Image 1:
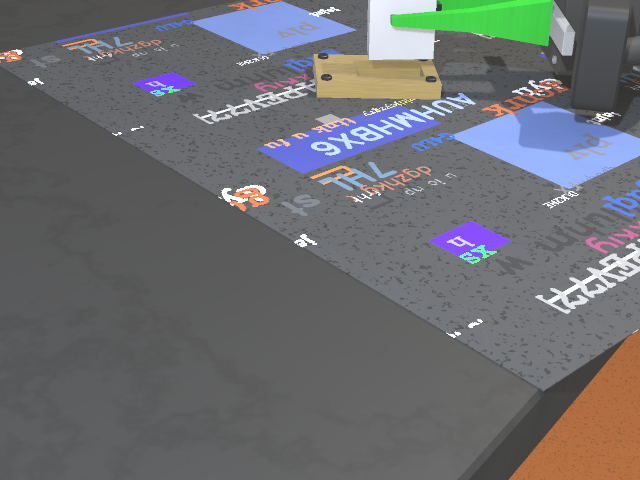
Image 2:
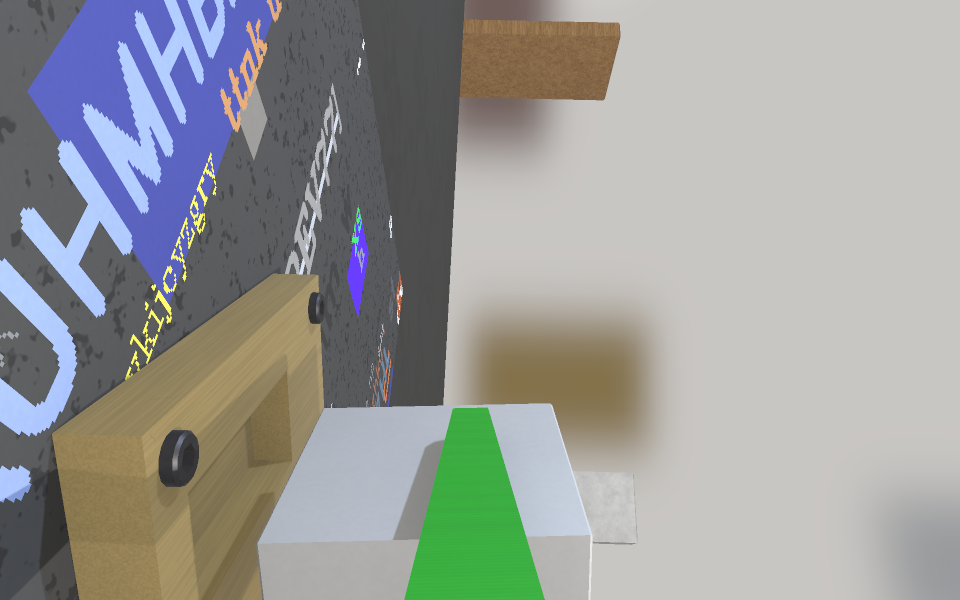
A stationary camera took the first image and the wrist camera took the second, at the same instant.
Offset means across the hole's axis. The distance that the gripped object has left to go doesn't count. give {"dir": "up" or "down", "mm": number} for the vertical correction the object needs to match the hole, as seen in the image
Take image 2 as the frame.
{"dir": "up", "mm": 5.3}
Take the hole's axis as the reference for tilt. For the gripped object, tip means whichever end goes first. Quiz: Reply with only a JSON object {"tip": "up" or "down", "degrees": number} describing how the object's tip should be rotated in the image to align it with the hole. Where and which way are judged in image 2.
{"tip": "up", "degrees": 3}
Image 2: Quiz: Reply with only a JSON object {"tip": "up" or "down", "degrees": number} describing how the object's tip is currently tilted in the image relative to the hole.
{"tip": "down", "degrees": 3}
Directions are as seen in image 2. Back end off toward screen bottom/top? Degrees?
Toward screen top, 3°
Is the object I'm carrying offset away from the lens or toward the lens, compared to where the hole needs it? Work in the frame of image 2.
It's offset toward the lens.
